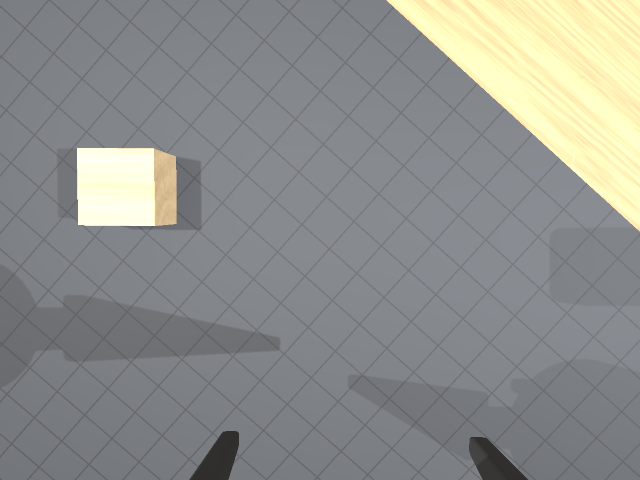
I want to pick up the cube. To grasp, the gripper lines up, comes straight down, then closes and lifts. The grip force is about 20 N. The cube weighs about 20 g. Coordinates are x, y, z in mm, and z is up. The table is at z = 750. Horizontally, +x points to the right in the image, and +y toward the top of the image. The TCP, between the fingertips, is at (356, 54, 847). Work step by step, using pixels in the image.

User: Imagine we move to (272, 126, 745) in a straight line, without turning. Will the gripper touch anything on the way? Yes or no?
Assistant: Path of the gripper's tip: (353, 442) to (170, 204)
Height above the table: 97 mm to -5 mm
After 121 mm, a finger hits the cube at (91, 225).
Answer: Yes
